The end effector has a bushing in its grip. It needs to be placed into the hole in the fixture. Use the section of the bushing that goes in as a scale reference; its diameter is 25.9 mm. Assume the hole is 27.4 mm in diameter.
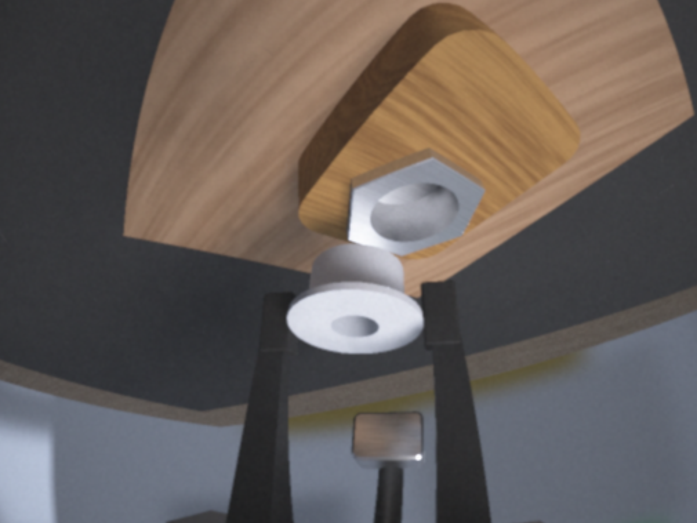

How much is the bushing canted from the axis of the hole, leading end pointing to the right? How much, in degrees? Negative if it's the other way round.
8
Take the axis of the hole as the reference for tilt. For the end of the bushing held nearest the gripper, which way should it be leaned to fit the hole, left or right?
right
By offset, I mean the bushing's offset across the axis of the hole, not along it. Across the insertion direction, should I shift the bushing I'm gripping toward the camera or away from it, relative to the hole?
I should shift it toward the camera.
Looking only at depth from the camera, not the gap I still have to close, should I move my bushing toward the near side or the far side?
Toward the near side.
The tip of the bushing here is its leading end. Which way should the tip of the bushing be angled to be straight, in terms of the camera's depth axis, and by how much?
Toward the camera, 7°
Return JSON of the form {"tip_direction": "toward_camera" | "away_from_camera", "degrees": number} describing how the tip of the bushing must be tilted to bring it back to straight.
{"tip_direction": "toward_camera", "degrees": 7}
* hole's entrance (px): [415, 215]
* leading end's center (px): [357, 273]
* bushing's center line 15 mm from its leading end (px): [355, 320]
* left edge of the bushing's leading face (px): [313, 277]
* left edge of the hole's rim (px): [370, 223]
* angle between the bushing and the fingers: 10°
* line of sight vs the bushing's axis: 54°
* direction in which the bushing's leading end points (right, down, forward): [0.03, -0.88, 0.48]
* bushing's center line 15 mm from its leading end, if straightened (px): [364, 322]
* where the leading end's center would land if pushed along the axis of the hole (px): [351, 230]
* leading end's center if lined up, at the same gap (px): [426, 257]
